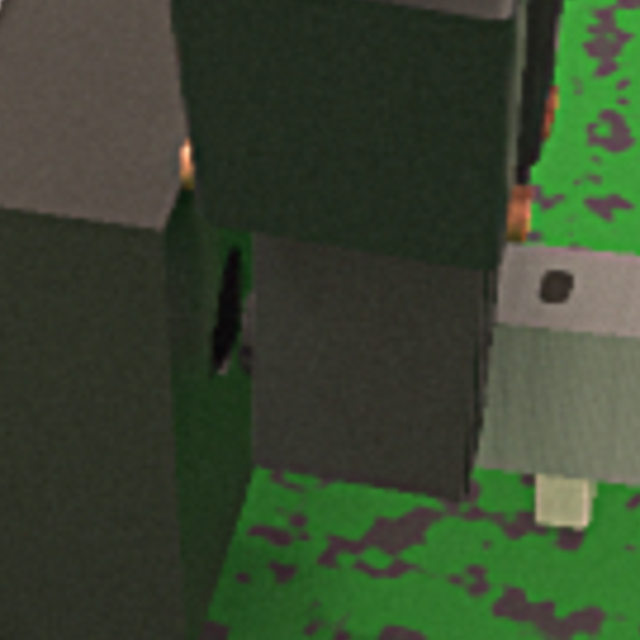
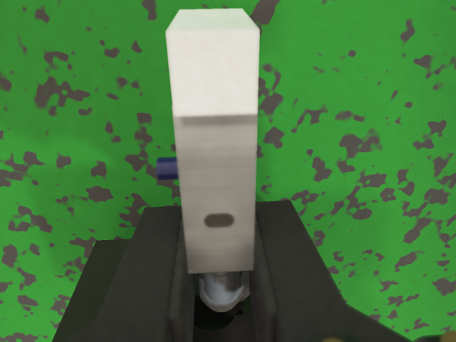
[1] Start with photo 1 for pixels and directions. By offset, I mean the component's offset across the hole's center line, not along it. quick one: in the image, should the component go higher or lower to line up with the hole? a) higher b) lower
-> a

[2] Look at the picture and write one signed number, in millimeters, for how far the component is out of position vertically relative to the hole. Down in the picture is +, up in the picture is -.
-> +1.7 mm

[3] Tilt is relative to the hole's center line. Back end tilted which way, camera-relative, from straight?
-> Toward the camera.

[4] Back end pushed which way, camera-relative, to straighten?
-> Away from the camera.

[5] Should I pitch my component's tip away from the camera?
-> No.

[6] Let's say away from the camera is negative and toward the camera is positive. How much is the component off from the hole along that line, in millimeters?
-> +1.9 mm

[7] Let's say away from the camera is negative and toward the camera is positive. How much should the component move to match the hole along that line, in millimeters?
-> -1.9 mm

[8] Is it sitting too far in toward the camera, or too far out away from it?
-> Too far in toward the camera

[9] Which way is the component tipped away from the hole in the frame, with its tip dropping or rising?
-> dropping
